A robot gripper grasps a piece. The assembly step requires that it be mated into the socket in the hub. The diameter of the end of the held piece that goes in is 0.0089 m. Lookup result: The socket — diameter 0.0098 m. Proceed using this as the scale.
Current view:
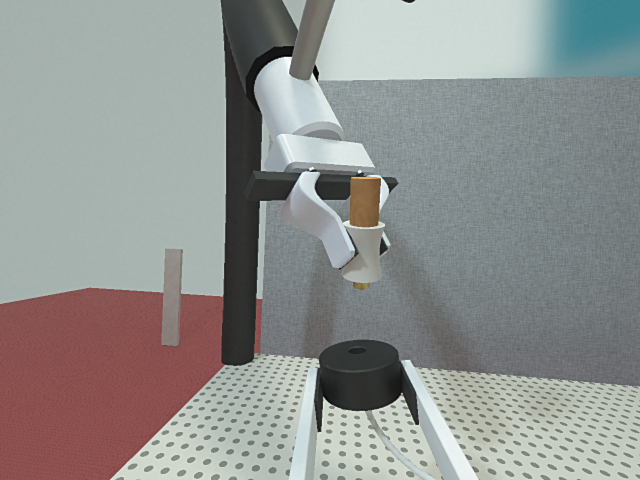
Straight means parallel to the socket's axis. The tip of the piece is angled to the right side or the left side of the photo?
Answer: It is angled to the left side.

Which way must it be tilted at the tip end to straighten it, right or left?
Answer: right

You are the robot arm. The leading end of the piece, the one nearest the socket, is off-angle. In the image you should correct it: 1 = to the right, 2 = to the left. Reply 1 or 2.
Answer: 1

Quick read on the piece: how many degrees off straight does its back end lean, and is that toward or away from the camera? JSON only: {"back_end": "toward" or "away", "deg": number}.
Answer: {"back_end": "toward", "deg": 16}

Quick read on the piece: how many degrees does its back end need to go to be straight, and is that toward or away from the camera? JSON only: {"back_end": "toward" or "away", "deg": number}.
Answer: {"back_end": "away", "deg": 16}

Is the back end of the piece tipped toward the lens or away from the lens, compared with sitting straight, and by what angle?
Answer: Toward the lens, 16°

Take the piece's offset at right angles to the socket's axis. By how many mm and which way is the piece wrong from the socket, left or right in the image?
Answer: 6 mm right

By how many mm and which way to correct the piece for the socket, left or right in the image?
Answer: 6 mm left
